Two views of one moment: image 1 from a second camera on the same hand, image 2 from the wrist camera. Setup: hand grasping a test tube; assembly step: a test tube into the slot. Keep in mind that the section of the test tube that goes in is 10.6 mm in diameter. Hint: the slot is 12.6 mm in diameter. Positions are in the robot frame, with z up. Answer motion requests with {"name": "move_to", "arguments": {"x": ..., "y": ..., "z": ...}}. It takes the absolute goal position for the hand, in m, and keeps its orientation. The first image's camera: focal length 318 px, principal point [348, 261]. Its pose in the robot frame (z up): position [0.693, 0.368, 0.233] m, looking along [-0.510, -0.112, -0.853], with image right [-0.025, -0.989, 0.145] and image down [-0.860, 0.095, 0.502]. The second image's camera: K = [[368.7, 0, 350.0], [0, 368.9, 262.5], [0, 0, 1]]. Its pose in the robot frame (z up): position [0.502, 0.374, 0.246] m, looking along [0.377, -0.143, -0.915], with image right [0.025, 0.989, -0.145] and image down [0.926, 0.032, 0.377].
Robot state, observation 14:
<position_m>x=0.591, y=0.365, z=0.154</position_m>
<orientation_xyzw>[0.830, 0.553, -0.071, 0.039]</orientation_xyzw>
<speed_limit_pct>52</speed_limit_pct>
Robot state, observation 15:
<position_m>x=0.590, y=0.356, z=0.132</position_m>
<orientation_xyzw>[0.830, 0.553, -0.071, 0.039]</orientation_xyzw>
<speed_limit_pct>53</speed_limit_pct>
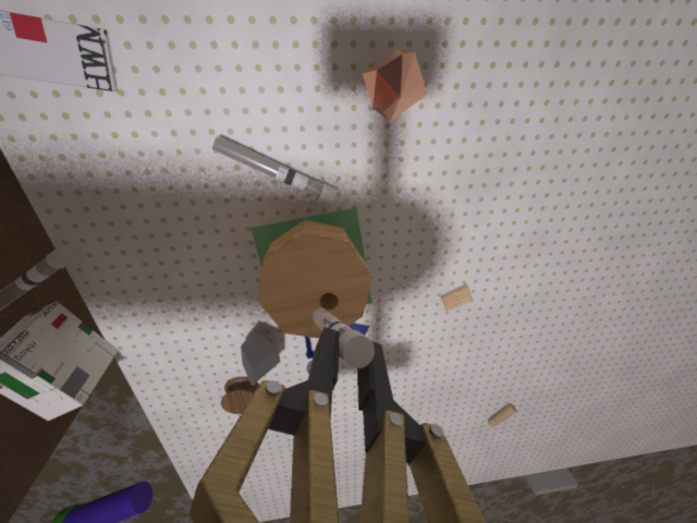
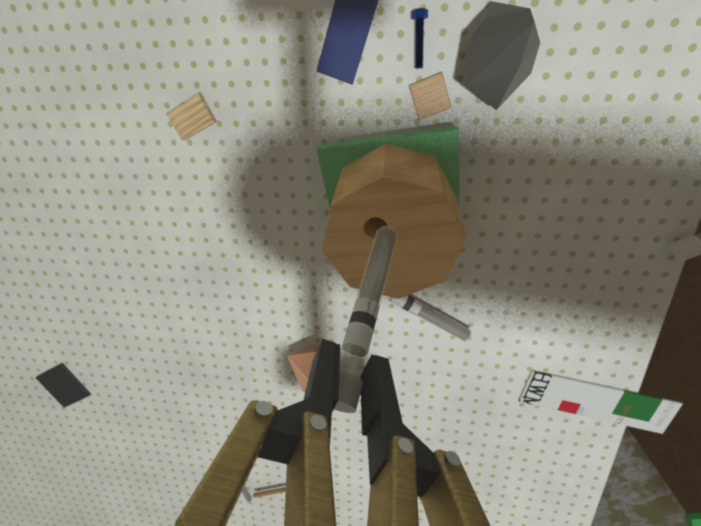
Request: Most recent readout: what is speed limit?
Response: 53%
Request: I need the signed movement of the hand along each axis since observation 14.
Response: x=-0.001, y=-0.009, z=-0.022
